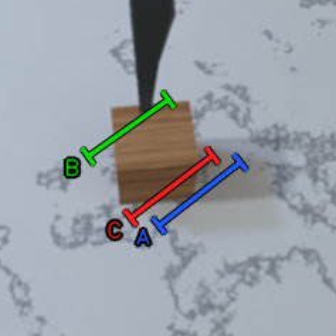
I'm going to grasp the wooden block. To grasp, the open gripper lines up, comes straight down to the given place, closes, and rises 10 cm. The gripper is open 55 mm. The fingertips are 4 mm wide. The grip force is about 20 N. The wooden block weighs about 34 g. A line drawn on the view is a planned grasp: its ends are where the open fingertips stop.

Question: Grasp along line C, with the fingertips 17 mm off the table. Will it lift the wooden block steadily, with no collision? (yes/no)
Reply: no
